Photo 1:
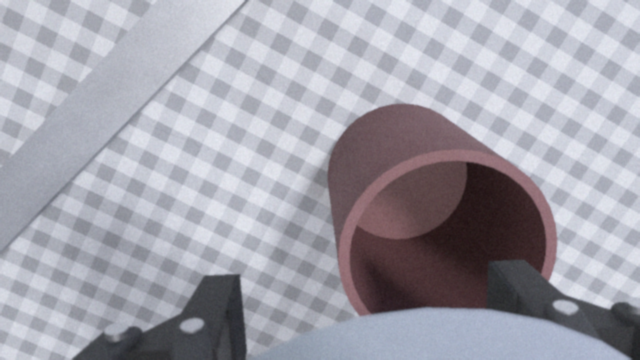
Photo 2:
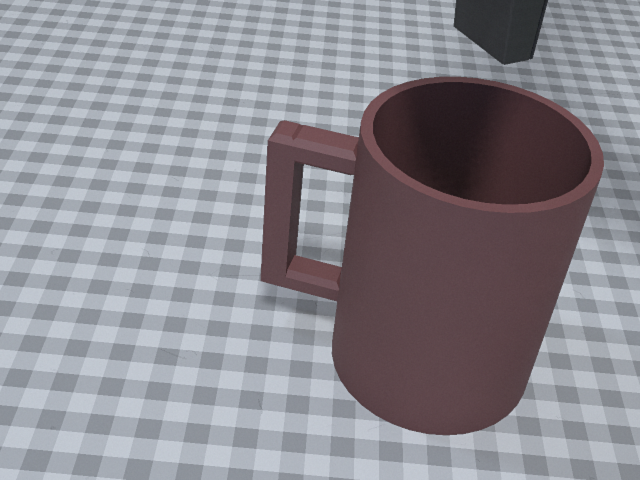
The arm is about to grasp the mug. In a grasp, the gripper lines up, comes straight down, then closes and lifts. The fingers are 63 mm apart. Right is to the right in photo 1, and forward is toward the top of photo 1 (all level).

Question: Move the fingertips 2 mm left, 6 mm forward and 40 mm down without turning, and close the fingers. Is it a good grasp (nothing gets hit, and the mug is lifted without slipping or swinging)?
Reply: Yes

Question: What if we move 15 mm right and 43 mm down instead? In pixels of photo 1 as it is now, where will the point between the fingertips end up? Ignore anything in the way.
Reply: [397, 240]

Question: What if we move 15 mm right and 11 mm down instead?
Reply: [414, 286]

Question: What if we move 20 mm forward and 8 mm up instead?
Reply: [371, 249]

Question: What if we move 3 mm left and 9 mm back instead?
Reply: [352, 337]
